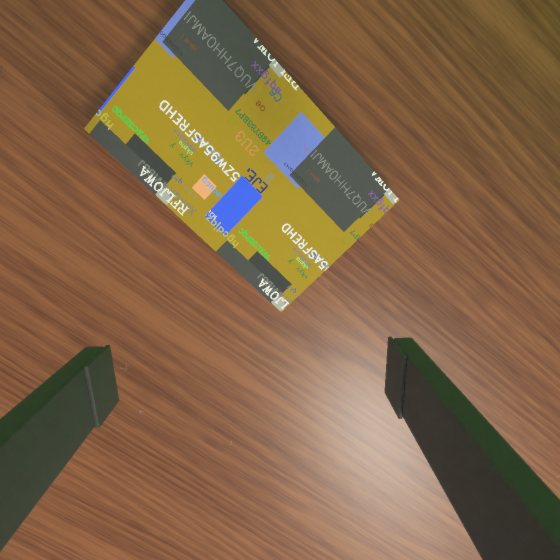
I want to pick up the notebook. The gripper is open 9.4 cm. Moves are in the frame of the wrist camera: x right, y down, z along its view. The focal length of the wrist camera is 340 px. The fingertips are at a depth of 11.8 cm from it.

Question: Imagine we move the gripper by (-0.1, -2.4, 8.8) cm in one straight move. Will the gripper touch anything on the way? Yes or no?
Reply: No
